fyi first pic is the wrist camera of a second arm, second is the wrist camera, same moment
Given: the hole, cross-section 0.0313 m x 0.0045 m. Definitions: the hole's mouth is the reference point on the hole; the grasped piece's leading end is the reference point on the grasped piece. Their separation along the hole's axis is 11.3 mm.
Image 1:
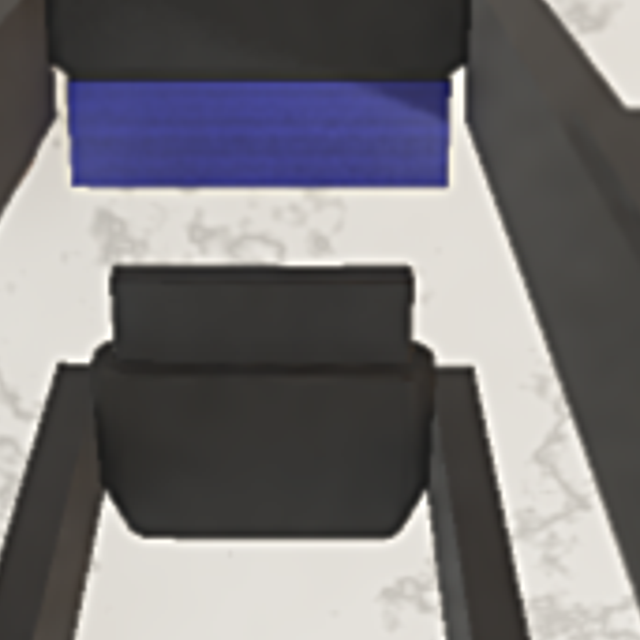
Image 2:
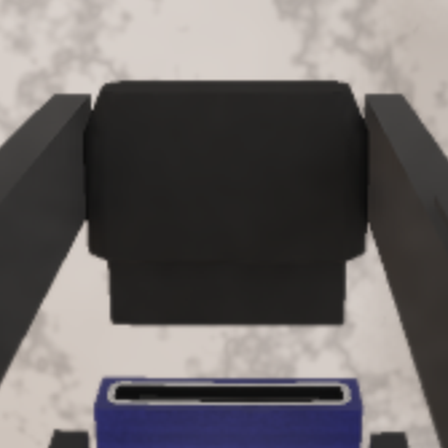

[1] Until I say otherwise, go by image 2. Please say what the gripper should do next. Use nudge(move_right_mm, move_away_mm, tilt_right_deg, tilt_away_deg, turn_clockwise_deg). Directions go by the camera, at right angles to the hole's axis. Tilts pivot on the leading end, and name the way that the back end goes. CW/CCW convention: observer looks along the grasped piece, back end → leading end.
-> nudge(0.0, 0.2, 0, 0, 0)
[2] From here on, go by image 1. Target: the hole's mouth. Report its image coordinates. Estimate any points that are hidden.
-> [260, 170]
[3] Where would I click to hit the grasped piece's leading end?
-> [261, 272]
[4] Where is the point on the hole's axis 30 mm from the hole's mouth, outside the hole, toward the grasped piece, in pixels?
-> [263, 424]
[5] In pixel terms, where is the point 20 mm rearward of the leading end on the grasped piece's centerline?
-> [264, 435]
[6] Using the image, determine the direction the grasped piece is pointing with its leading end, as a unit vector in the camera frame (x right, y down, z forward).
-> [0.00, -0.97, -0.26]
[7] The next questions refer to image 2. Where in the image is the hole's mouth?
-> [228, 394]
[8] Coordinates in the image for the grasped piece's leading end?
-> [227, 320]
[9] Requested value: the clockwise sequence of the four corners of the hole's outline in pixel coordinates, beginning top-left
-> [117, 384], [341, 386], [344, 401], [113, 400]
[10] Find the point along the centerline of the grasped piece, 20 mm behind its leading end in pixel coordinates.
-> [226, 176]
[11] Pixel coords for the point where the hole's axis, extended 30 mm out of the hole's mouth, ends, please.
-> [226, 185]
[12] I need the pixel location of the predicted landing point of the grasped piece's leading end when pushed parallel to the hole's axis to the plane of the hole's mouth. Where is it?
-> [228, 395]
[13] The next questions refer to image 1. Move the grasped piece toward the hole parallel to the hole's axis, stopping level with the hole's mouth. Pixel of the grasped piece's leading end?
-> [260, 170]
